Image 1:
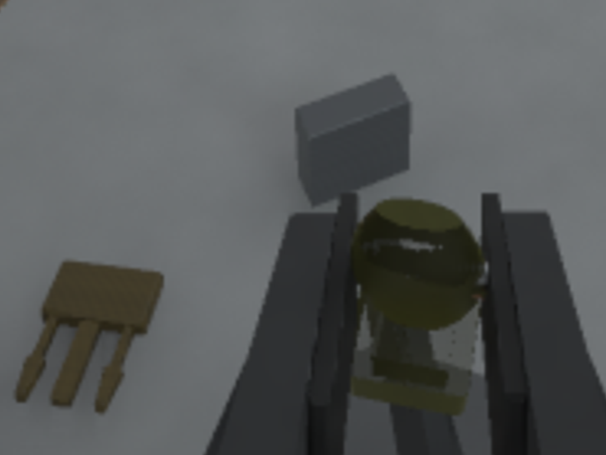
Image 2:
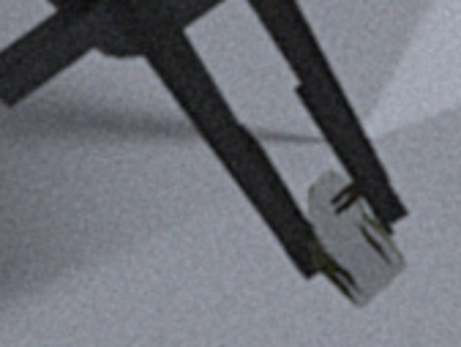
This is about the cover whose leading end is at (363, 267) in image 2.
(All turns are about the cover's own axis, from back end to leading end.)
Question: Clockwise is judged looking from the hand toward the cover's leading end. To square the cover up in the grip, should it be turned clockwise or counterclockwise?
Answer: Counterclockwise
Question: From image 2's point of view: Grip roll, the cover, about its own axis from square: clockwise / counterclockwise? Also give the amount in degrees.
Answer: Counterclockwise, 10 degrees
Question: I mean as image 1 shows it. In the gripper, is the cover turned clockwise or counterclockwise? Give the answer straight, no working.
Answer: Clockwise
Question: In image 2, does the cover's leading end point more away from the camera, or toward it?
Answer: Toward
